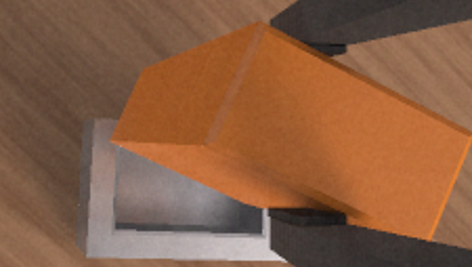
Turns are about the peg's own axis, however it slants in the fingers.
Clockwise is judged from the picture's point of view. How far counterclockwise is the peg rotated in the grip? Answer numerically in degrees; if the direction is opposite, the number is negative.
-25.0
